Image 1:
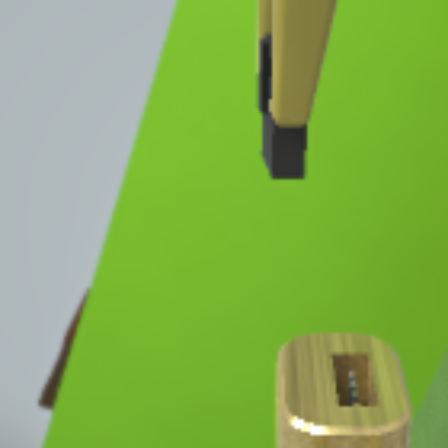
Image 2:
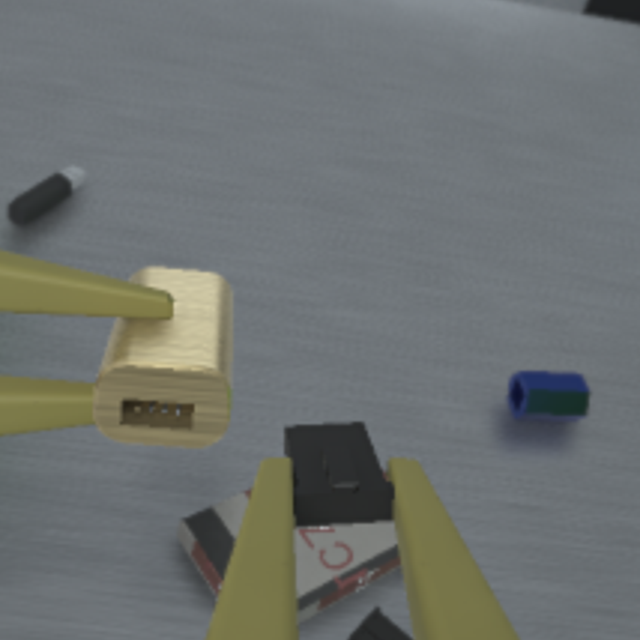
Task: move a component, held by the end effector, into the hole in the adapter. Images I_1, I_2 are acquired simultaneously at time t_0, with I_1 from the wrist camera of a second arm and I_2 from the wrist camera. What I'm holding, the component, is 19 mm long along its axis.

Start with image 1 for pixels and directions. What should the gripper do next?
Swing the component's rear end 4 deg towards the camera, pivoting on its leading end. Roll it 6 deg clockwise, as seen from its rear end. Shift the component 11.1 mm right and 27.4 mm towards the camera. Then guide it straight in.

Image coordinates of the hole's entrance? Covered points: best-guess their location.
[354, 379]

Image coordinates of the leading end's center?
[282, 167]

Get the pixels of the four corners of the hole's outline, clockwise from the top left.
[331, 354], [369, 354], [379, 407], [338, 407]

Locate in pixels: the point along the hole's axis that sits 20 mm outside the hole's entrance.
[360, 243]

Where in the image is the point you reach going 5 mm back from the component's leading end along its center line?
[283, 135]

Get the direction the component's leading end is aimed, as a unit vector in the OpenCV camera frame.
[-0.03, 0.95, 0.32]

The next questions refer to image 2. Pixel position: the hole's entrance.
[157, 414]

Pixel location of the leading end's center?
[323, 436]

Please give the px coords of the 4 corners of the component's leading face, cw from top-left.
[284, 424], [363, 420], [362, 447], [284, 451]

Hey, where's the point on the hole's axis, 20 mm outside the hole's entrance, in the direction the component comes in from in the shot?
[147, 473]

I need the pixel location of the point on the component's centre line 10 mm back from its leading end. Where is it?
[334, 471]

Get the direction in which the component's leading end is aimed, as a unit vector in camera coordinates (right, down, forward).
[-0.12, -0.30, 0.95]

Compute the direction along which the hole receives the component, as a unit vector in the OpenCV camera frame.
[-0.05, -0.26, 0.96]

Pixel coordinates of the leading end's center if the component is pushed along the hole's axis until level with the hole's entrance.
[313, 380]

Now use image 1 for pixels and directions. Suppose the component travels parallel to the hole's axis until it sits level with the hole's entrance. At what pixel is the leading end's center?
[281, 286]

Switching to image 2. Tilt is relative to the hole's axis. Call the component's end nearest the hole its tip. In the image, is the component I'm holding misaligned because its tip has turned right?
No

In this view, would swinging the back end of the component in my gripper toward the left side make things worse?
No
